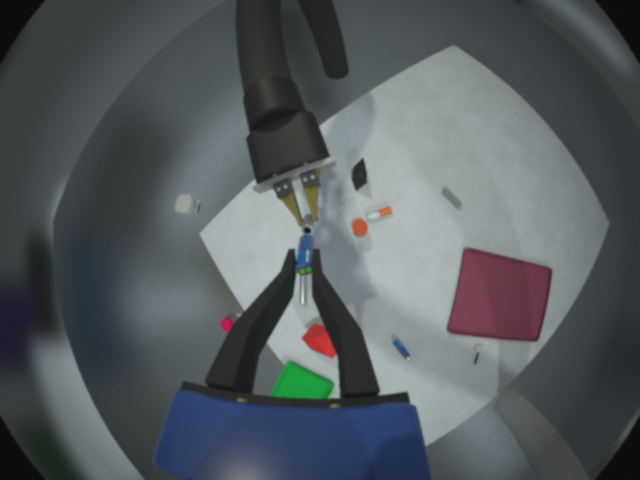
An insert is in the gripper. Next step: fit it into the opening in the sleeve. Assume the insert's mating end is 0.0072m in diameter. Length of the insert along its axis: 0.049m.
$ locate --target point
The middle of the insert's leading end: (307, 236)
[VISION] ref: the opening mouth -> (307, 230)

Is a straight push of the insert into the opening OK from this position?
Yes. It's lined up and straight, so slide it straight in.
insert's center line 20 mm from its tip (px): (305, 248)
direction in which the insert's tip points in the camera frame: [0.00, -0.48, 0.88]
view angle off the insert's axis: 28°
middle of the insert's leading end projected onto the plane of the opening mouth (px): (307, 230)
